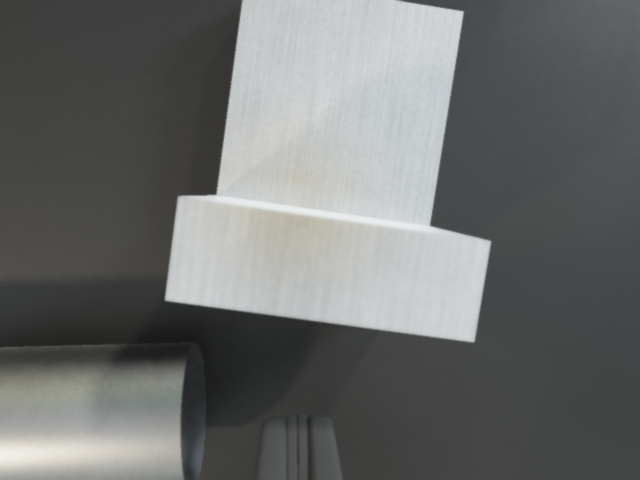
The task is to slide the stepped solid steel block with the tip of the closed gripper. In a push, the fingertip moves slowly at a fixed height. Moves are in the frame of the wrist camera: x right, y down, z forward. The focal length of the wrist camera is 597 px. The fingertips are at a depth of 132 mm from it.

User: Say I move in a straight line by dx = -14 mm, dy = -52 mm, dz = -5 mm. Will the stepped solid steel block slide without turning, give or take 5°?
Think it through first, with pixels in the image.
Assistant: The push goes from [297, 427] to [233, 190].
In the image, it goes mostly up.
The center of mass is at [328, 183]. Projected to the push's height, it's at [333, 182].
The push's line passes left of the center of mass.
Pushing up, left of the center of mass, turns it clockwise.
Answer: No.

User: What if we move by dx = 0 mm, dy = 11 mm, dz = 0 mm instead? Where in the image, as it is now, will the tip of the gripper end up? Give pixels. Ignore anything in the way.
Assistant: [297, 477]
